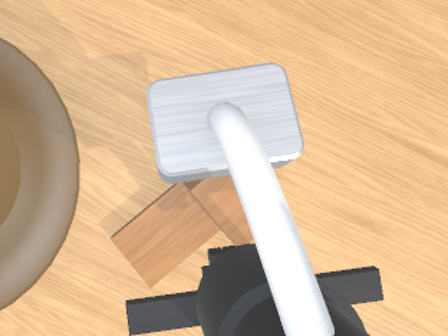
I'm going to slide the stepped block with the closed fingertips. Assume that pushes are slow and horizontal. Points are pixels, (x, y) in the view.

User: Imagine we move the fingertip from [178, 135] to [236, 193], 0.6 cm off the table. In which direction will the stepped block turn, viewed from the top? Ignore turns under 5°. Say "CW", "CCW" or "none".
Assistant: CW
